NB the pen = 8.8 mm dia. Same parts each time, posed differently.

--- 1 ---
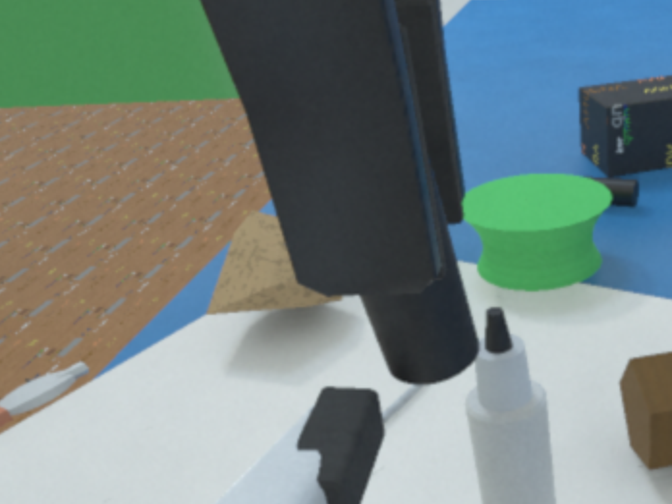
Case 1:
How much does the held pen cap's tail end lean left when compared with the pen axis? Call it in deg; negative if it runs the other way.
5.6

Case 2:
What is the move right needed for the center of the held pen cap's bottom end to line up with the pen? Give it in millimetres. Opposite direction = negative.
9

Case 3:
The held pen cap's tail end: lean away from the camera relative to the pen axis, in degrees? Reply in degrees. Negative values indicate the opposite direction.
-5.3
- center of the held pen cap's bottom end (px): (434, 355)
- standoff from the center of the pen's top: 4 mm

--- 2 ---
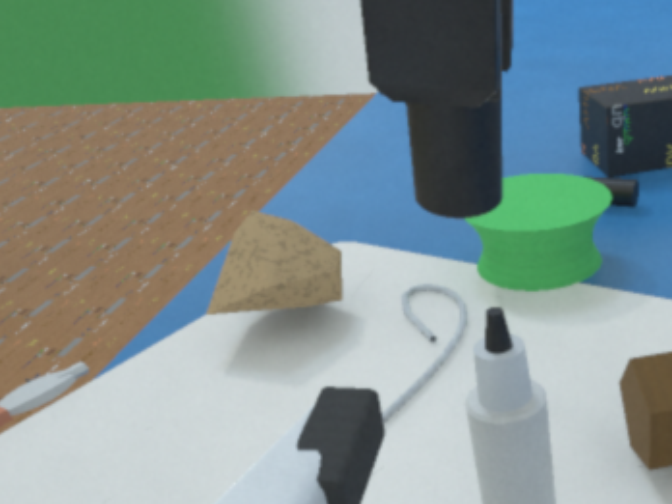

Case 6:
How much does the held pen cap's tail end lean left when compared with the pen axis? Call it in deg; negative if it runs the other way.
-5.1

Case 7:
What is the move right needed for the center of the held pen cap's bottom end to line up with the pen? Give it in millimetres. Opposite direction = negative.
3

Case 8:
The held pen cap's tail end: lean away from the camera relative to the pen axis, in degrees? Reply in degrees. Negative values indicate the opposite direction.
-8.4
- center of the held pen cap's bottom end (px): (459, 197)
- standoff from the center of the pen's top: 17 mm

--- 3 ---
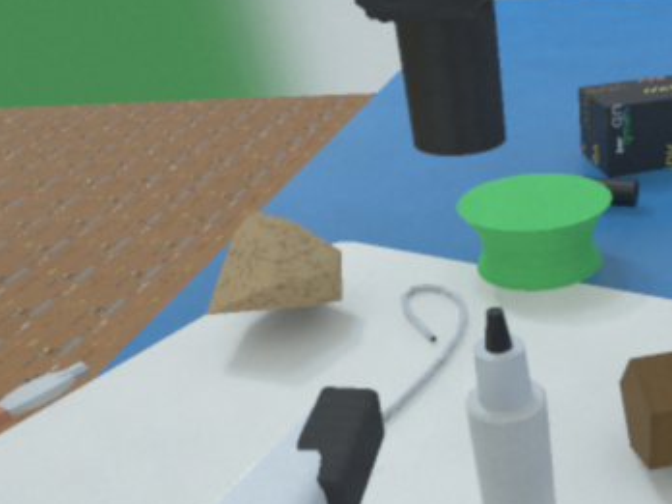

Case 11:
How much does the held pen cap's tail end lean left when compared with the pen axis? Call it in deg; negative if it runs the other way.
-1.0

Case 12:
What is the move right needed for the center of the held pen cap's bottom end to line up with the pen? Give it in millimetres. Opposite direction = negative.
2

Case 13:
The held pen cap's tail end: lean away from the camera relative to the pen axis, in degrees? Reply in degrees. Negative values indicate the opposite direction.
0.9
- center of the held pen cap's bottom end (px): (460, 143)
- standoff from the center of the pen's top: 25 mm

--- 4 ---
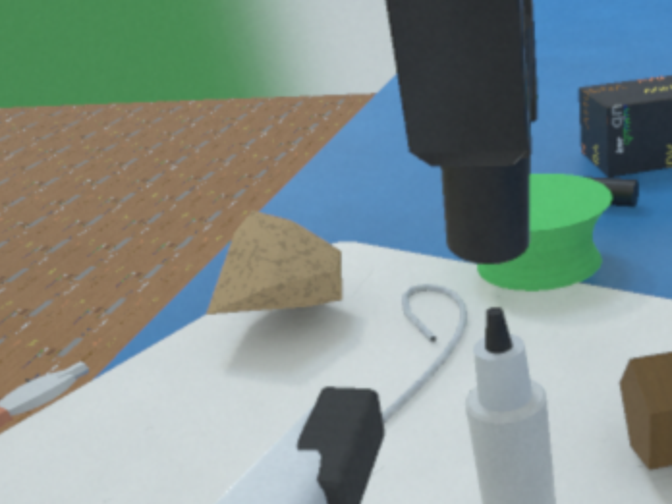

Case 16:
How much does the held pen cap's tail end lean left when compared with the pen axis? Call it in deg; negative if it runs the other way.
-4.7

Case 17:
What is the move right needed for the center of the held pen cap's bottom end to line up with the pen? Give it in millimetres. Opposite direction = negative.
0

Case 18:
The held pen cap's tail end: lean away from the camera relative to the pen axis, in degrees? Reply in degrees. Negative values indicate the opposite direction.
-8.4
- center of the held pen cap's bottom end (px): (488, 243)
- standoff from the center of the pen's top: 9 mm

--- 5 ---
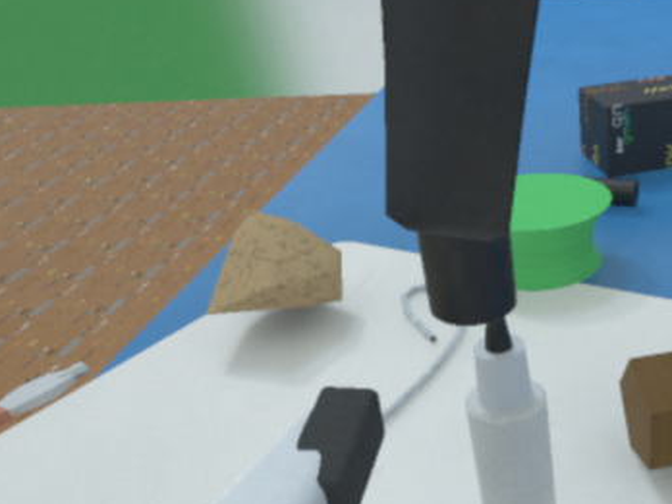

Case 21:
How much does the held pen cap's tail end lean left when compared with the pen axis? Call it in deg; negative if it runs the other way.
-0.7

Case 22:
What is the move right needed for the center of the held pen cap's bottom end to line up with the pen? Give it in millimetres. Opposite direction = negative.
3

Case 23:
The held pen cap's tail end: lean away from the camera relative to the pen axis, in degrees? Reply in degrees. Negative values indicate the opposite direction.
0.7
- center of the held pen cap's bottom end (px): (473, 306)
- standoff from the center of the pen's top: 5 mm
